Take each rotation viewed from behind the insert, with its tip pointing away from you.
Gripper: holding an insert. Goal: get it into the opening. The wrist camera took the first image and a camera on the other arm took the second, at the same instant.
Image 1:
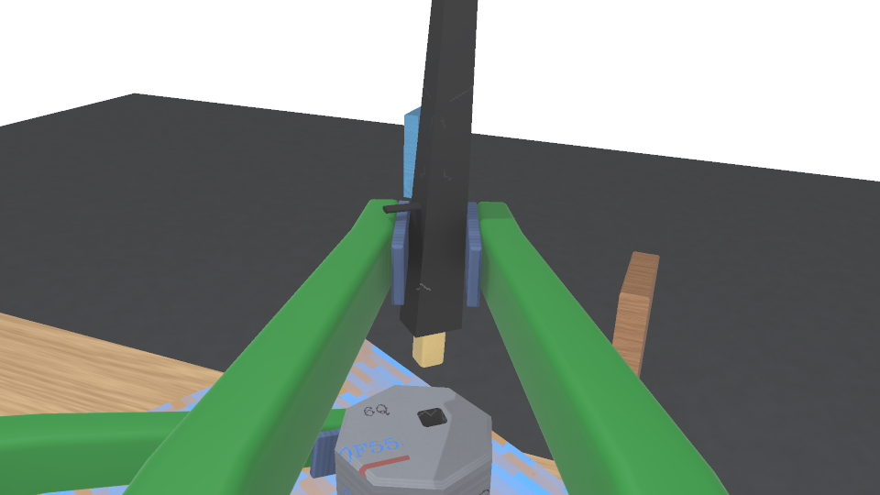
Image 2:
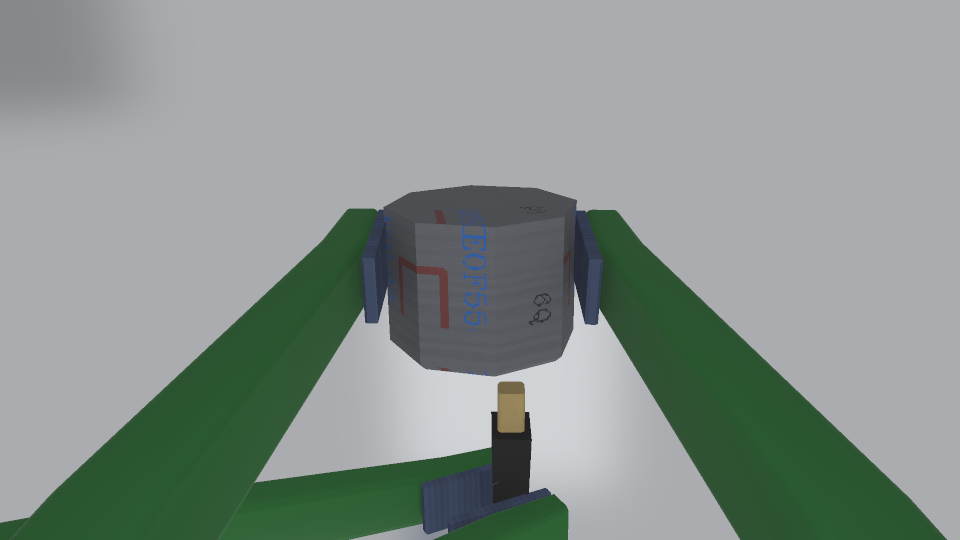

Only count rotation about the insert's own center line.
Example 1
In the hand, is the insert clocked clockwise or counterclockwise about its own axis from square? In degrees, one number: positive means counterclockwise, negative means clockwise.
27
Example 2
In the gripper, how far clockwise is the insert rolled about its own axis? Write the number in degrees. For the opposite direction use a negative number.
-27
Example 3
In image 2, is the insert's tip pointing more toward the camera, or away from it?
Toward
